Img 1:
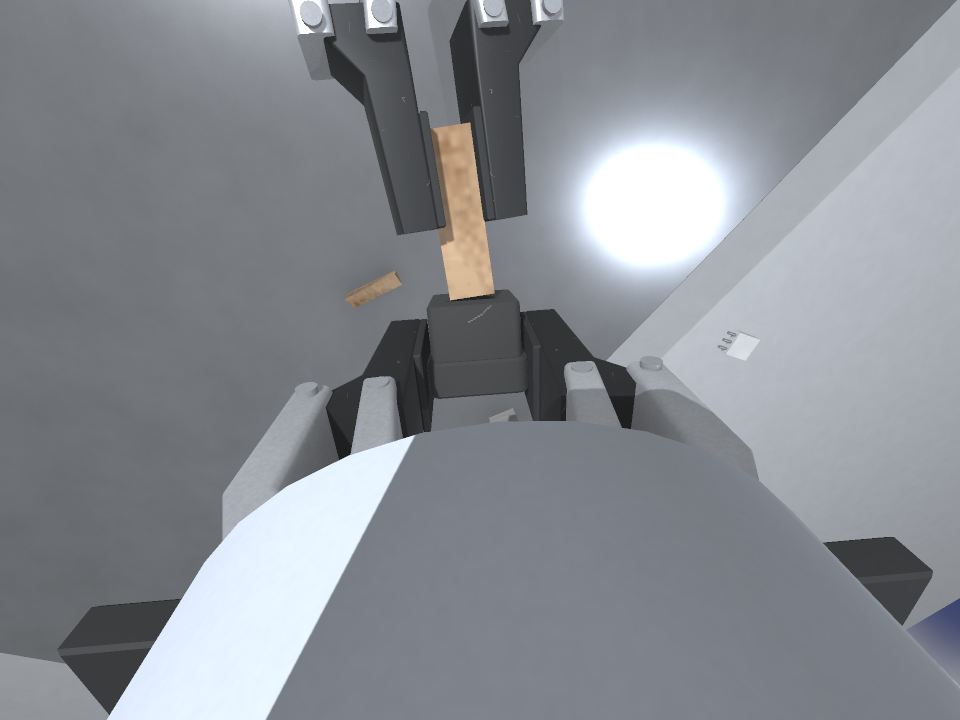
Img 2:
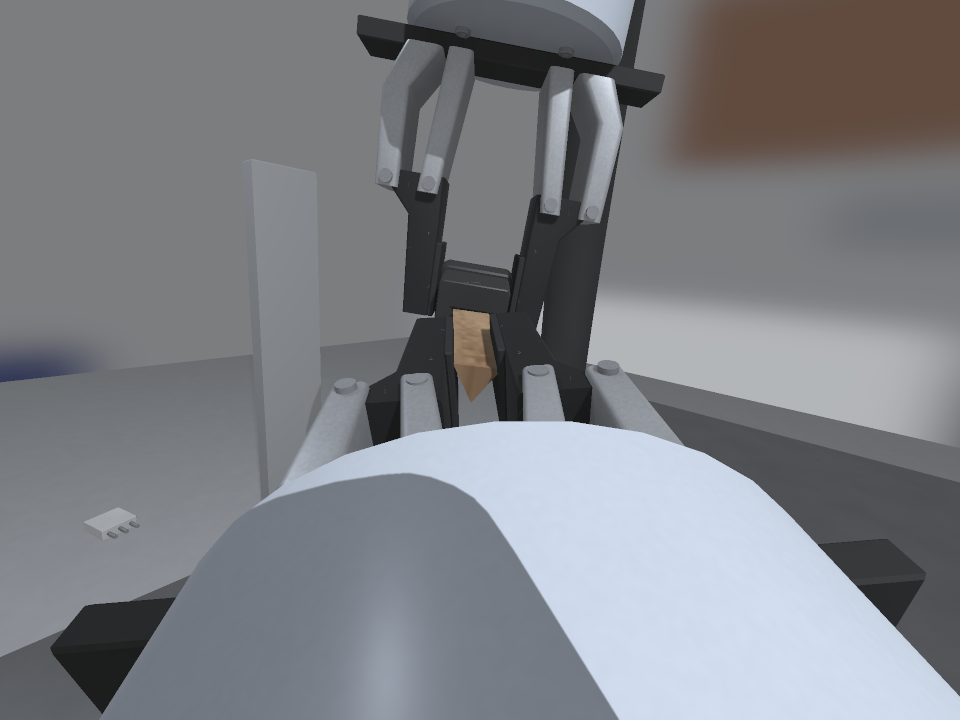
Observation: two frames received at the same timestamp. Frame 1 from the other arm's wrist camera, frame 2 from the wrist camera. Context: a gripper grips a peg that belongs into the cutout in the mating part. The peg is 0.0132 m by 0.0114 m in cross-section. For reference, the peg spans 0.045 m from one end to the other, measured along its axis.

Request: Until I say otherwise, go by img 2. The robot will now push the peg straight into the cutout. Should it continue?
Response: Not yet. Tilt the peg's tail end 5° to the left, pivoting on its tip. Shift the peg 0.8 mm away from the viewer. Then guide it straight in.
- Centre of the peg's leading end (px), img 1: (472, 294)
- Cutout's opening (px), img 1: (471, 297)
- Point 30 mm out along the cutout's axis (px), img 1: (464, 192)
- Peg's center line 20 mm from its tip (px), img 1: (461, 226)
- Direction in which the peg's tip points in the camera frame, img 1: [0.15, 0.94, 0.30]
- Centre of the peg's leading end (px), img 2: (469, 321)
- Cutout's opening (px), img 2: (469, 322)
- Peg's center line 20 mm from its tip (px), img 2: (471, 342)
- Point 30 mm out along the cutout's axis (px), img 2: (464, 357)
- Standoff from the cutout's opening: 1.0 mm
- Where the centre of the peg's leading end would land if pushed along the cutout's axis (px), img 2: (469, 320)
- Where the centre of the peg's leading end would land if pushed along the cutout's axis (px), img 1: (472, 298)

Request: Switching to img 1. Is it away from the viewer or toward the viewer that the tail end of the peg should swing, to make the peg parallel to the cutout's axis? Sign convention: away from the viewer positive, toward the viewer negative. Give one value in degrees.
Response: 1

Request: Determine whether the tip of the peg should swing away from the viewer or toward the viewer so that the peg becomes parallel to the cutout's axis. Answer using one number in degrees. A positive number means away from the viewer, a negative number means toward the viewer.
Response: -1
